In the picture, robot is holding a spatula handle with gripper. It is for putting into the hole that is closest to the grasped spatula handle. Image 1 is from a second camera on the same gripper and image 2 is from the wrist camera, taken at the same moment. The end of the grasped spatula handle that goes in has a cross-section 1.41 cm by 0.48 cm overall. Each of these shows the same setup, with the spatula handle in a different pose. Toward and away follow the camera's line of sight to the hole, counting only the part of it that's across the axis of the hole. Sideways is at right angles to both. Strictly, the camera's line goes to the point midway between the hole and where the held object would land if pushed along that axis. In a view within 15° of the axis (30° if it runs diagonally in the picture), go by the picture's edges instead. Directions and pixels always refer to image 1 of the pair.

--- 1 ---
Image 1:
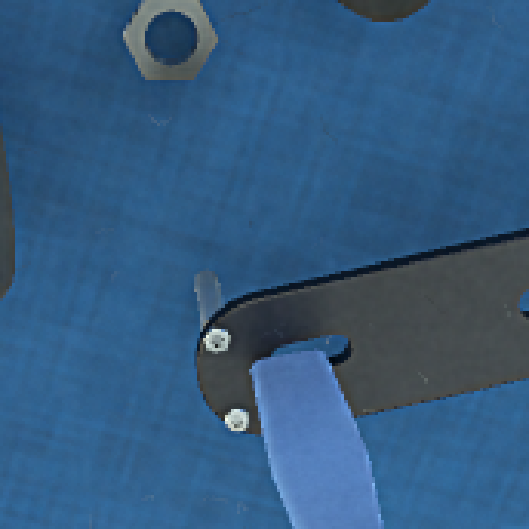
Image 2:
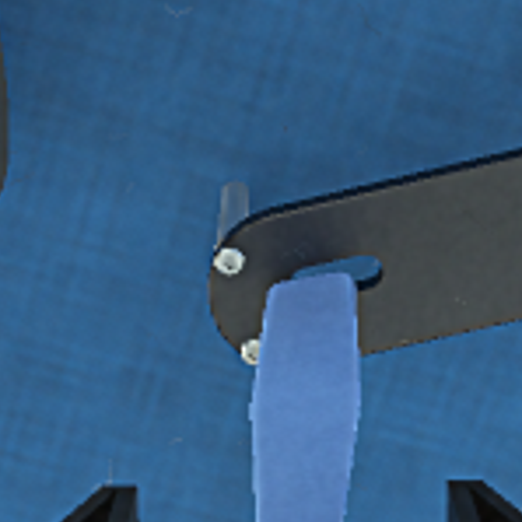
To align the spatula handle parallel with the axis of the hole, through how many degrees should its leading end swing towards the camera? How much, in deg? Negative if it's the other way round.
6.2

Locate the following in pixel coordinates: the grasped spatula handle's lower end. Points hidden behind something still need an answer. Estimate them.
x=288, y=361

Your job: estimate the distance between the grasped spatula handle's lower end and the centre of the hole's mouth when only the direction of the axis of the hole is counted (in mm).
0.3 mm

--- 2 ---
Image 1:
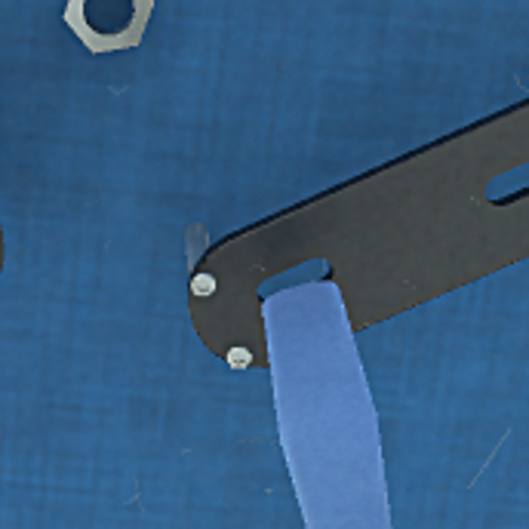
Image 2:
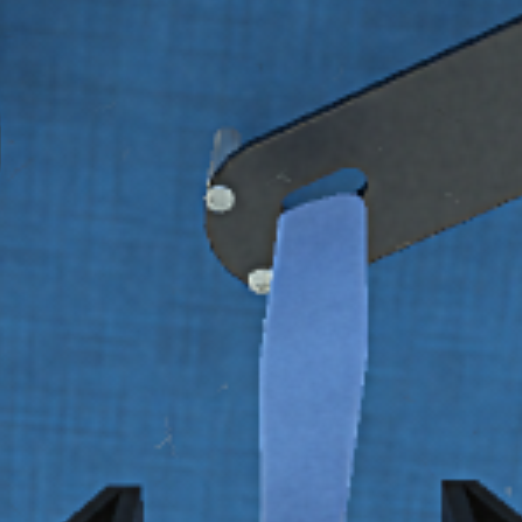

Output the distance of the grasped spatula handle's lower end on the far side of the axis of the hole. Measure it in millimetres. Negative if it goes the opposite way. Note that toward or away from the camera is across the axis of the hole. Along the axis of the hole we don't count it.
-1.9

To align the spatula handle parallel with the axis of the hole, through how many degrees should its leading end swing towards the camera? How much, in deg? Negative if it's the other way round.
-0.2

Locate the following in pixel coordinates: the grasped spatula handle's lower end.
x=299, y=293

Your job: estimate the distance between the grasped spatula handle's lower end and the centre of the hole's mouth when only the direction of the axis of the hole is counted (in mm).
11.6 mm

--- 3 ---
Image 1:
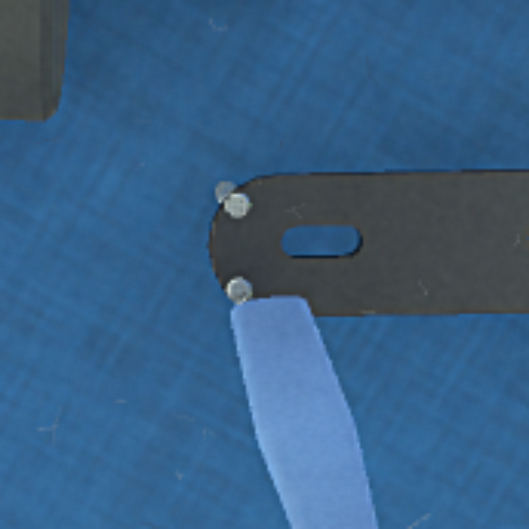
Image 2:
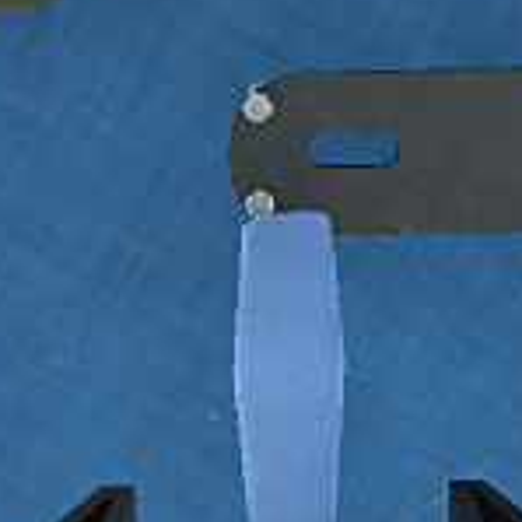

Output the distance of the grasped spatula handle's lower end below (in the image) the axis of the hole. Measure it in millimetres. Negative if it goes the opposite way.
10.6

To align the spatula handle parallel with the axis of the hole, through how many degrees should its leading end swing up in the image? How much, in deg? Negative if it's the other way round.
-10.1

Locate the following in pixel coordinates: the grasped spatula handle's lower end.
x=267, y=305

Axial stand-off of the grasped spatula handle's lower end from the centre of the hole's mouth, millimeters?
Can't tell exactly at this size: probably 0 to 25 mm. A closer look would settle it.

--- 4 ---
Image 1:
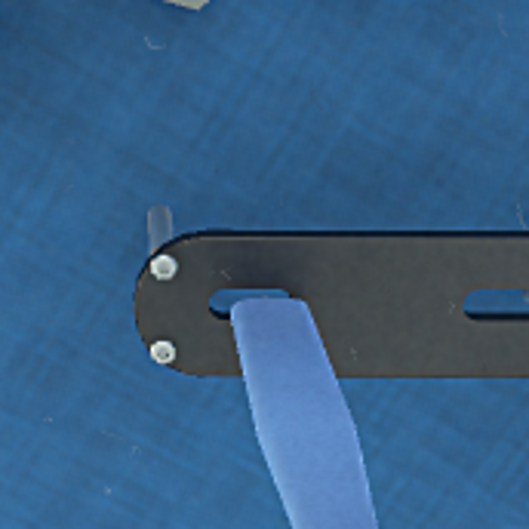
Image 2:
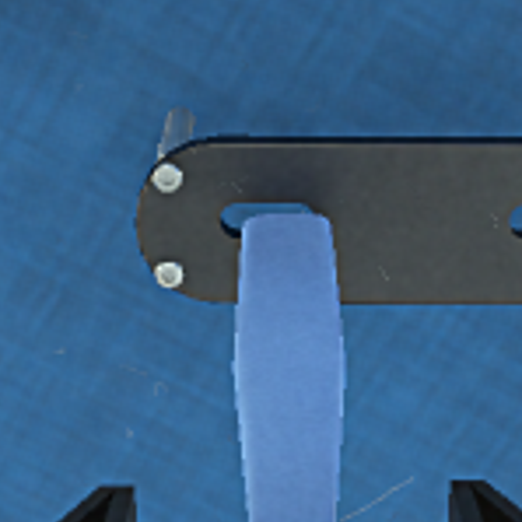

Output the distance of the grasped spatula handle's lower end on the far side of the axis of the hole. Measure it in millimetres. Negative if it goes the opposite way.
1.0

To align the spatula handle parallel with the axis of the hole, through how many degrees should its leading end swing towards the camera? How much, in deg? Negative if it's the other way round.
0.0

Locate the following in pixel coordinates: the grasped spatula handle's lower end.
x=267, y=305

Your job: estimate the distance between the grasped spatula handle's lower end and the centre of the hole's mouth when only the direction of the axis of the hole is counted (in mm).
0.1 mm

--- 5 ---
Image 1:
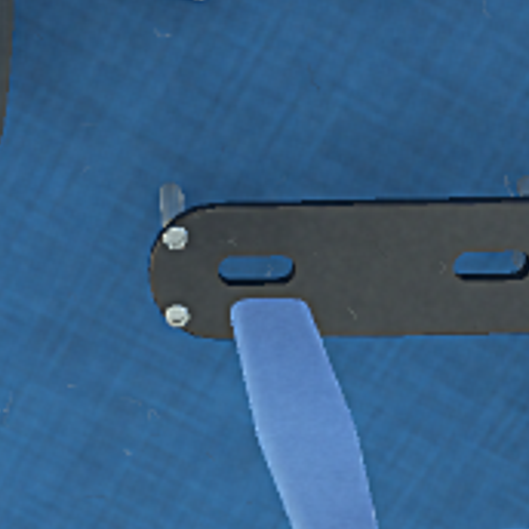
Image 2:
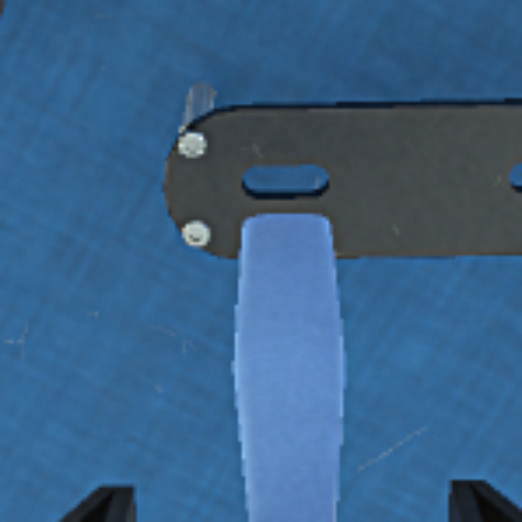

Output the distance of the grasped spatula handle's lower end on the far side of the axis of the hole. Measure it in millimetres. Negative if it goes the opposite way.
0.0

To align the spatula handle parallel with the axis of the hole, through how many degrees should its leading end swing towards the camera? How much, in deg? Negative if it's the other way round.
0.0

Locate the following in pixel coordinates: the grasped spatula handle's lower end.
x=267, y=305

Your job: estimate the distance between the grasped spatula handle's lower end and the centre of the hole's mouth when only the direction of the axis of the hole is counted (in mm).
21.4 mm
